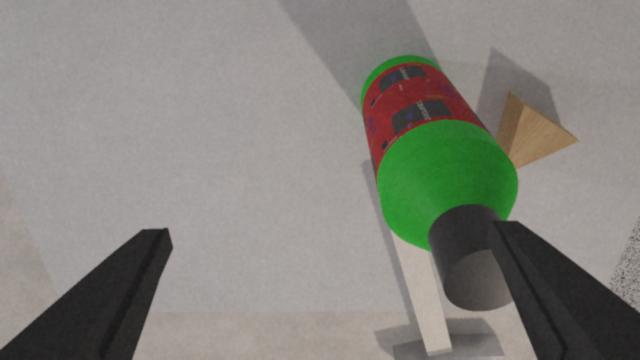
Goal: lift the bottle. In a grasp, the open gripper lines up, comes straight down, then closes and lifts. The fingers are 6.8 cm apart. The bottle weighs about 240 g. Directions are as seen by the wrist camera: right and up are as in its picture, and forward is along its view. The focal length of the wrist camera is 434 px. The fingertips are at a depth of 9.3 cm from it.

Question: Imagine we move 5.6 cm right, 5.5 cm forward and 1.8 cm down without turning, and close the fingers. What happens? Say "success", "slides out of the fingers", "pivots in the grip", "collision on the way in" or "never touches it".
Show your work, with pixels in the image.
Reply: Open fingertips: (389, 267) and (589, 263)
Their height above the table: 15.5 cm
Way in: clear.
The fingers overlap it by 0.8 cm from their tips.
Width at the pads: 2.7 cm
Once gripped, the pads press on it head-on.
Weight: about 240 g
Center of mass: (426, 147), 0.0 cm horizontally from the middle of where it's gripped
The pads can hold that.
Answer: success

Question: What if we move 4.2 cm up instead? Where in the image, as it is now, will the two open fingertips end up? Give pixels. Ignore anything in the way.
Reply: (171, 45) and (488, 35)

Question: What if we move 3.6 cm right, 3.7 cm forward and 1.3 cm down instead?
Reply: (334, 264) and (561, 260)

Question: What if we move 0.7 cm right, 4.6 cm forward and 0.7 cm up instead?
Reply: (243, 195) and (454, 190)

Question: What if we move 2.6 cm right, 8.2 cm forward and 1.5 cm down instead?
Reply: (305, 247) and (474, 244)

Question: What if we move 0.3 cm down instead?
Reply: (171, 252) and (488, 245)

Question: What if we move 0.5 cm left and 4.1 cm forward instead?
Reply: (201, 219) and (421, 214)
